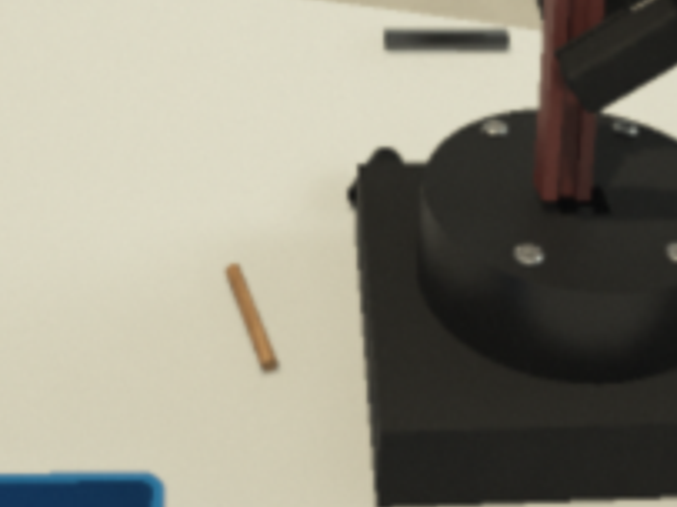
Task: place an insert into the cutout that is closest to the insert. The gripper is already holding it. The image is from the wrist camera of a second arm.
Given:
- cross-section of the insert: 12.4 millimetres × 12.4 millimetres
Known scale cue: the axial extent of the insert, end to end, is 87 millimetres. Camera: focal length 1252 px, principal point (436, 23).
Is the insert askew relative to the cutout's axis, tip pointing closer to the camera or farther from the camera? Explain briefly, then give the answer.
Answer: If it were straight, the insert would be seen about 56° from end-on
It's seen about 70° from end-on
Its tail end leans 70 - 56 = 14° farther from the camera, so its tip points closer to the camera
=> Closer
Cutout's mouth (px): (581, 200)
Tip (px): (561, 191)
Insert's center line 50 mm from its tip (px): (573, 4)
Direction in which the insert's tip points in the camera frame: [-0.04, 0.97, 0.22]
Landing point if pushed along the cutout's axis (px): (560, 200)
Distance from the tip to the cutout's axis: 5.7 mm
